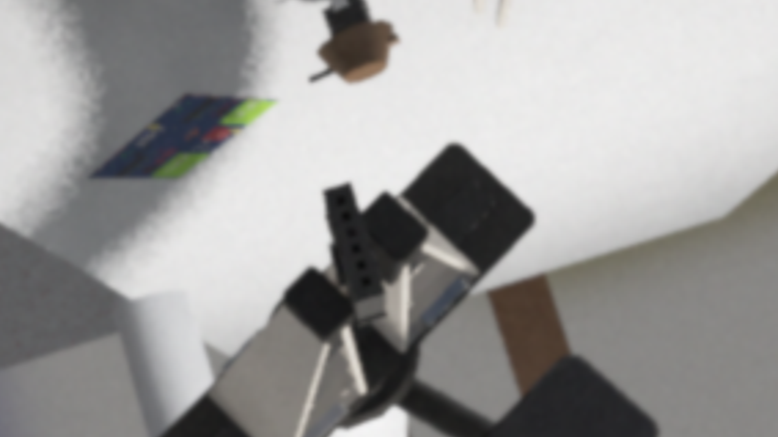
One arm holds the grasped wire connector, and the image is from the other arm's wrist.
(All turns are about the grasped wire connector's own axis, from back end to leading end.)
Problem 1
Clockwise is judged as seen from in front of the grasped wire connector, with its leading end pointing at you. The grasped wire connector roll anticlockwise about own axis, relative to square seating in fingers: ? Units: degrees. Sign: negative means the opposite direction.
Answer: -29.3

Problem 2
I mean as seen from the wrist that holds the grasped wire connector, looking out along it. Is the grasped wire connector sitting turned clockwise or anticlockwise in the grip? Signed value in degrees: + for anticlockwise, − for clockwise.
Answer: 29.3
